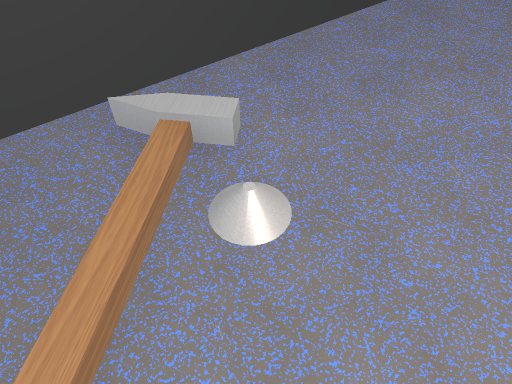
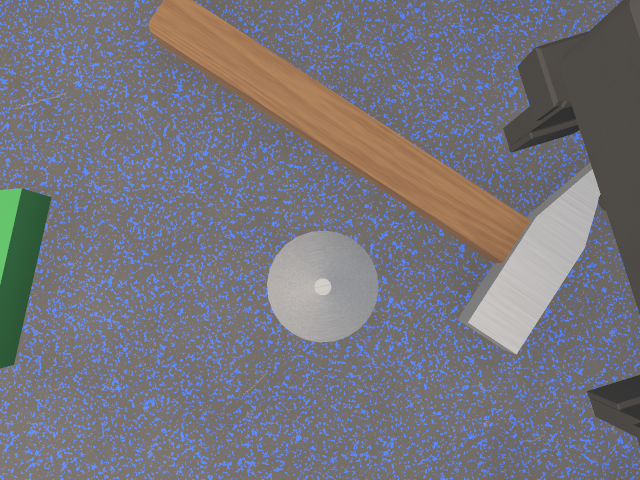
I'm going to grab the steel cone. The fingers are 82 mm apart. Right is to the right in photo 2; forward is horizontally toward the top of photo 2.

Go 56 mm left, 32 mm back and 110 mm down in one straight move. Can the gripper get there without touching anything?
Yes.
